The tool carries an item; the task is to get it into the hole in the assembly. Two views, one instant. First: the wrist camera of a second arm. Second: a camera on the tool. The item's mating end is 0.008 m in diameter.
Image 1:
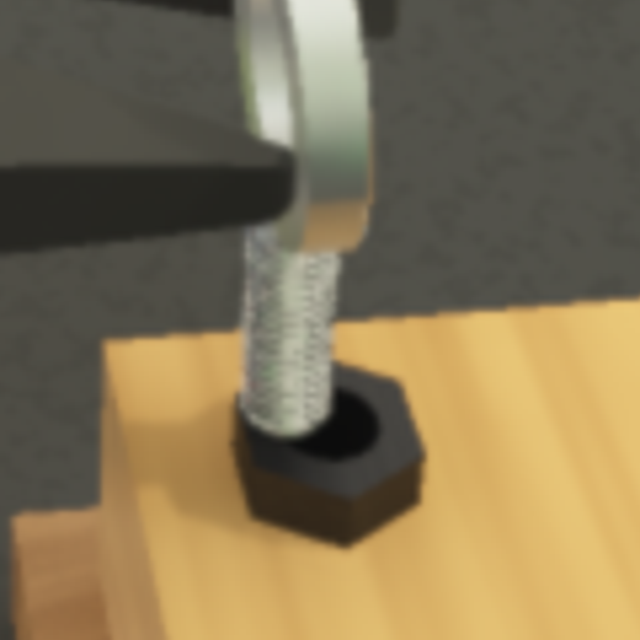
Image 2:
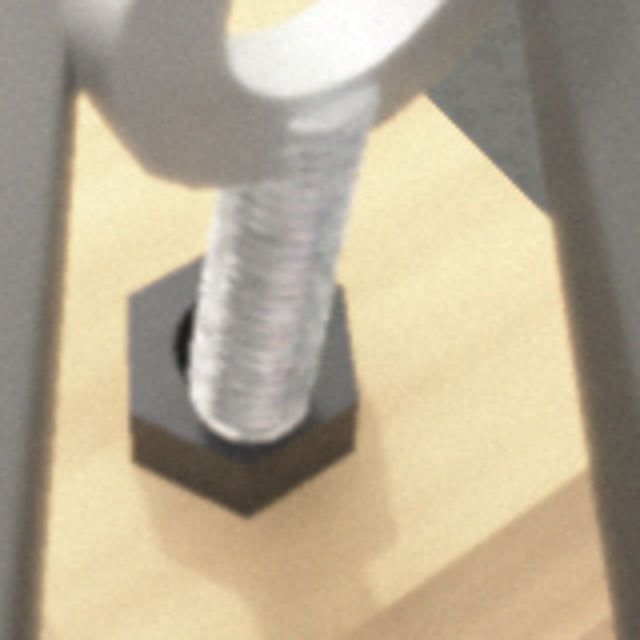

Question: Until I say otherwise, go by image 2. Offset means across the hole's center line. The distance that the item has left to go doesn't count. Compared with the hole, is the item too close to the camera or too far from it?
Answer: Too close

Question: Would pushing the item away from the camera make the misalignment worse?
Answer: No

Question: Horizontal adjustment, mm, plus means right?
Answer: -0.6 mm

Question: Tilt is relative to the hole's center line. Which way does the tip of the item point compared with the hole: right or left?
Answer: Left

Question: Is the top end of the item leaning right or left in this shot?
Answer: Right.

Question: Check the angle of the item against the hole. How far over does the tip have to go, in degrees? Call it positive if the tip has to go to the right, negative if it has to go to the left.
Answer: +5°
